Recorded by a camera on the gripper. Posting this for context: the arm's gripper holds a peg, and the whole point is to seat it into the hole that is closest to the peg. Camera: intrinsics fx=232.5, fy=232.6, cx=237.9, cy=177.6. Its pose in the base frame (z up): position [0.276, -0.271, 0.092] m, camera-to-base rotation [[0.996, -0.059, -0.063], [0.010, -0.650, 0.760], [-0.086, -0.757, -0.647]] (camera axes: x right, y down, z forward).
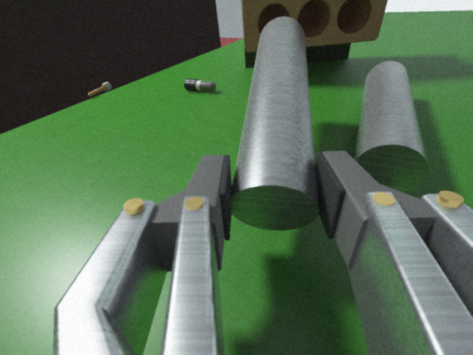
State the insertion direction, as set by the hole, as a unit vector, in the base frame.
[0.00, 1.00, 0.00]
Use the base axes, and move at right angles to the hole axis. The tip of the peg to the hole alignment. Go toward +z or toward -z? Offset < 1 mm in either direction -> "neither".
neither
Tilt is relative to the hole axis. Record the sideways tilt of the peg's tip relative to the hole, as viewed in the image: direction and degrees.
Right, 7°
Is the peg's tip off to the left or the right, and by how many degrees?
The right, 7°
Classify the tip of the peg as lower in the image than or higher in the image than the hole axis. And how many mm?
0 mm
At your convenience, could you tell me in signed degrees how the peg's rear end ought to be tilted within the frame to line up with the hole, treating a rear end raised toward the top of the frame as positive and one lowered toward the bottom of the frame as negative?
+12°
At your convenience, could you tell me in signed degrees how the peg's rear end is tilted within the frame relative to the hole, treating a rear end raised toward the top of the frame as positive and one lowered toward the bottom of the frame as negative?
-12°
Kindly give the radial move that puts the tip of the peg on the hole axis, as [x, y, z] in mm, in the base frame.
[4.1, 0.0, -0.1]
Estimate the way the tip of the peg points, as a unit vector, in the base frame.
[0.14, 0.97, 0.20]
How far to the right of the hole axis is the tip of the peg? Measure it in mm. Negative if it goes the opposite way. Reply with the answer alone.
-4
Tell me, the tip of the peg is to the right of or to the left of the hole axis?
Left
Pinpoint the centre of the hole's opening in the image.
(273,23)
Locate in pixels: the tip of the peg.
(281,42)
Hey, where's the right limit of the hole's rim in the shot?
(289,23)
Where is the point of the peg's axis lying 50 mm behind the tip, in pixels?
(279,82)
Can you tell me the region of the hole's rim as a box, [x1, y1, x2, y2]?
[258, 3, 289, 41]
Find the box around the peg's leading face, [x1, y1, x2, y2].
[259, 16, 304, 64]
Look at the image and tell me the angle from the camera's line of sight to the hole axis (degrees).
10°
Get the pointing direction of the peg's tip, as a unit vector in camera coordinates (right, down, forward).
[0.14, -0.79, 0.60]
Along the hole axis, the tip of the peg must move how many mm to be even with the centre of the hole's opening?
Hard to tell from nearly end-on: about 66 to 94 mm. A side view would settle it.
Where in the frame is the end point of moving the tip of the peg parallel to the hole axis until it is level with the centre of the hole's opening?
(269,23)
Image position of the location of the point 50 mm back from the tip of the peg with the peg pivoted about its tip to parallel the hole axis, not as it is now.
(294,62)
